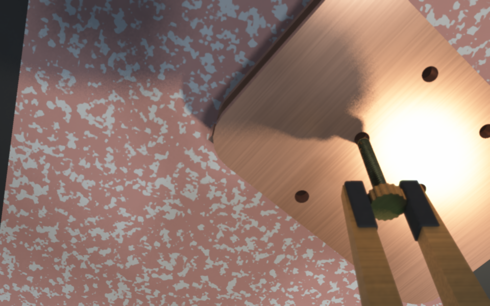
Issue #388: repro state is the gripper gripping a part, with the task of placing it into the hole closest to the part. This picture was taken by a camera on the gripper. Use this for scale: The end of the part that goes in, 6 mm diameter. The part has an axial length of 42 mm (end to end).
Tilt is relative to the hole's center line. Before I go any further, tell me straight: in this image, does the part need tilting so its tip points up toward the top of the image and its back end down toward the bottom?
No
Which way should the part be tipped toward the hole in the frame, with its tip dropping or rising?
dropping
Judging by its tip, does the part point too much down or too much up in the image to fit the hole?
up
